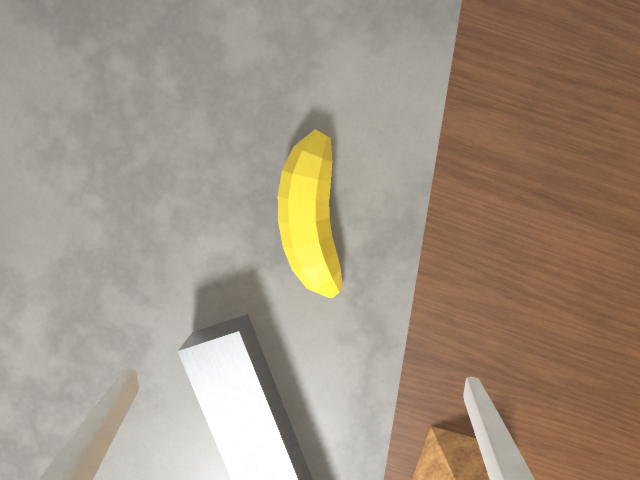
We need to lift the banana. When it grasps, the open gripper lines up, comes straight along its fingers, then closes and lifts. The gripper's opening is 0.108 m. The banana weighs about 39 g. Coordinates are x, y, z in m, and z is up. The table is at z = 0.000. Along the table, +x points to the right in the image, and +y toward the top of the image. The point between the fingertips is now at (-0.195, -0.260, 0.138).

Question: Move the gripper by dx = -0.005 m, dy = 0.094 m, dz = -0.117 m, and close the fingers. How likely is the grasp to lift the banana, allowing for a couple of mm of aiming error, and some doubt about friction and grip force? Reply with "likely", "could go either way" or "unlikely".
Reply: unlikely

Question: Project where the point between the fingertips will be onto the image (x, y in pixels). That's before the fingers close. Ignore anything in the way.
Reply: (303, 114)

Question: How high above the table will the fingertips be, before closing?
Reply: 0.021 m
